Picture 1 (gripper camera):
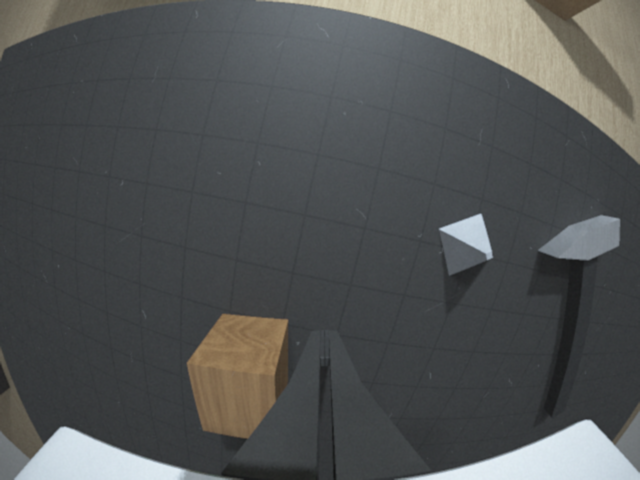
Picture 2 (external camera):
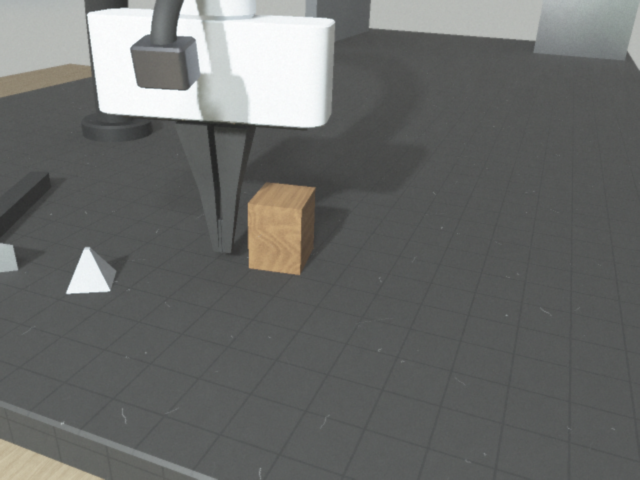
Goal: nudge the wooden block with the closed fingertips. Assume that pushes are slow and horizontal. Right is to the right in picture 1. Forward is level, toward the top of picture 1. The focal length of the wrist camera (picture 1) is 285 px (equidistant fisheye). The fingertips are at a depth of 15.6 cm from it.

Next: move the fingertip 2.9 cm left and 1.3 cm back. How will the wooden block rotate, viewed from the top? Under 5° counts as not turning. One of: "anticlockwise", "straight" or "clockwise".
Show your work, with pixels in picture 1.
The push goes from [324, 334] to [274, 351].
In picture 1, it goes mostly left.
The center of mass is at [246, 374]. Projected to the push's height, it's at [252, 358].
The push's line passes through the center of mass.
Pushing left, through the center of mass, slides it with almost no turn.
Answer: straight
